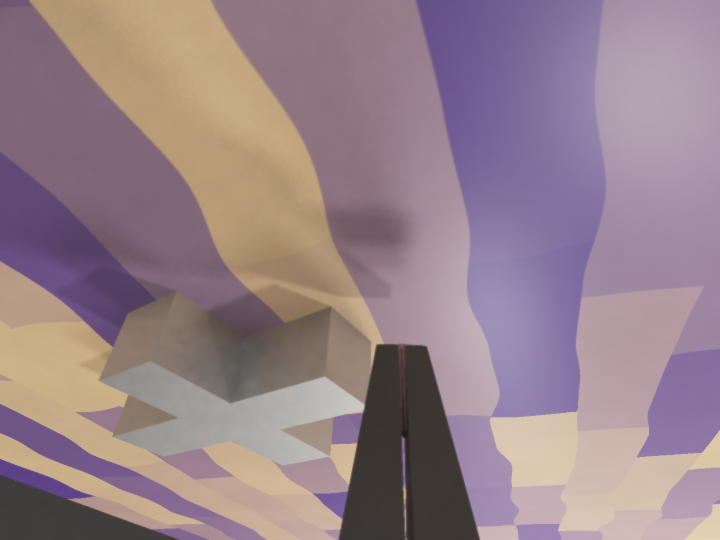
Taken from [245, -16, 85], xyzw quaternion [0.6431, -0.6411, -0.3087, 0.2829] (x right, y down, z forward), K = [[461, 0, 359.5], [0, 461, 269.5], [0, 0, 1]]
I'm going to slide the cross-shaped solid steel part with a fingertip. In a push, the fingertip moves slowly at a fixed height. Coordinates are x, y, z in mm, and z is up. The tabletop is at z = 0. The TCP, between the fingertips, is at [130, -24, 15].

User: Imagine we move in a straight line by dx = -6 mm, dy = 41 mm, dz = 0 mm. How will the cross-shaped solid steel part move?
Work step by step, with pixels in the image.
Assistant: The push goes from [400, 348] to [262, 355].
In the image, it goes mostly left.
The center of mass is at [237, 390]. Projected to the push's height, it's at [235, 398].
The push's line passes above the center of mass.
Pushing left, above the center of mass, turns it counterclockwise.
Answer: It slides, and turns counterclockwise by about 20° (seen from above).
